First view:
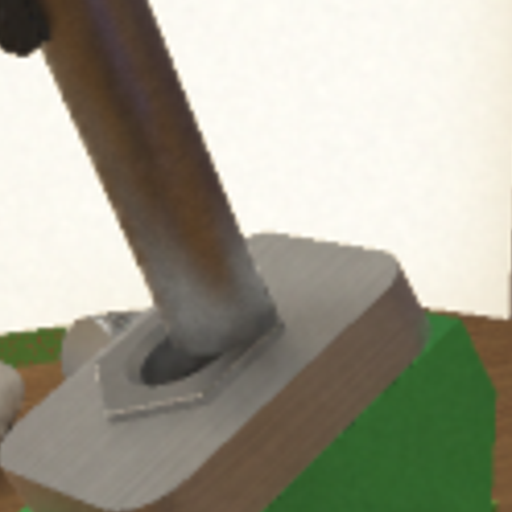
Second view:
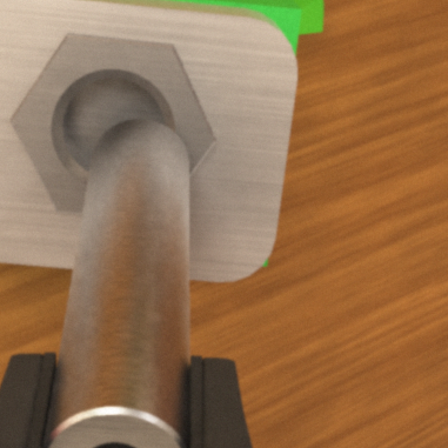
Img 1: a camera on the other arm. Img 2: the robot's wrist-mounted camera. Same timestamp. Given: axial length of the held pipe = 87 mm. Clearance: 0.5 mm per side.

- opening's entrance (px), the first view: (185, 343)
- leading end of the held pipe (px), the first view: (219, 318)
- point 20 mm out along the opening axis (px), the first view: (133, 255)
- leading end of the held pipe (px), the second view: (140, 164)
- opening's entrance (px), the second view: (113, 131)
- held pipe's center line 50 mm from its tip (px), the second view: (128, 306)
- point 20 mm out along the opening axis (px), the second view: (107, 157)
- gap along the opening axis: 2 mm
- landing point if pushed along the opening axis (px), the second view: (140, 161)
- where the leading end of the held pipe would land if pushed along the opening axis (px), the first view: (224, 327)
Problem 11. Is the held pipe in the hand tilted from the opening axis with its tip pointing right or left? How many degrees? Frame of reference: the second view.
right, 1°
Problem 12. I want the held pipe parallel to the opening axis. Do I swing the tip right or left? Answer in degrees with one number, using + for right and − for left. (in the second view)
-1
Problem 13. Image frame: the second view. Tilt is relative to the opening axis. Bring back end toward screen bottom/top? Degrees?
Toward screen top, 11°
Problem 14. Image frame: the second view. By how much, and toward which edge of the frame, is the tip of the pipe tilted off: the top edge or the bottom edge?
11° toward the top edge
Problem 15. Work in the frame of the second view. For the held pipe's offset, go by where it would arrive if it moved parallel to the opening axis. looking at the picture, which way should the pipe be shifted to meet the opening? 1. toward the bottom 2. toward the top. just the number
2
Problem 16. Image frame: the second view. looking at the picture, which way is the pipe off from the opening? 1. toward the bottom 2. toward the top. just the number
1
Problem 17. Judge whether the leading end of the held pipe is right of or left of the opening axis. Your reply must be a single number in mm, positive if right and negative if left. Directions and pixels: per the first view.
+7
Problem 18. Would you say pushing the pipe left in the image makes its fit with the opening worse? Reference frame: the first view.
No
